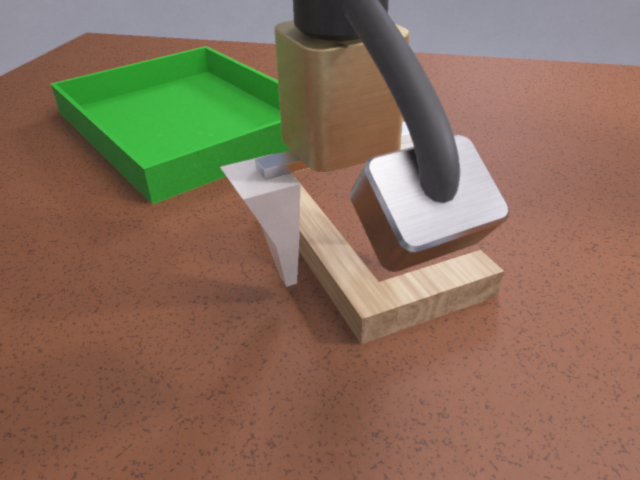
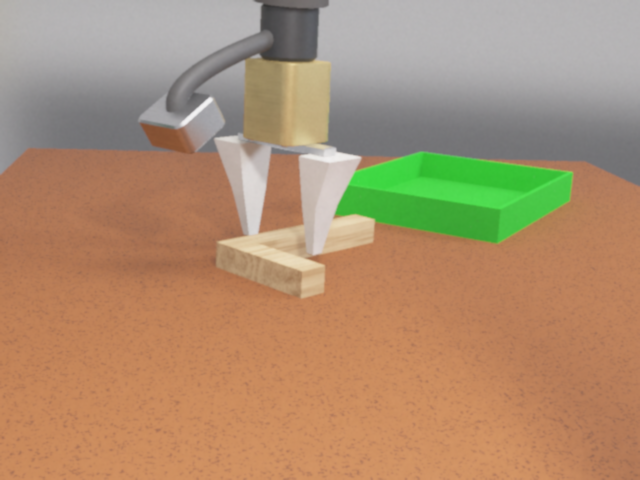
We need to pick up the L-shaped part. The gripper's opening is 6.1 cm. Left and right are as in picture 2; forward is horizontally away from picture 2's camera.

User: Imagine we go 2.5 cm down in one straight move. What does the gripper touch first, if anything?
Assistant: The table
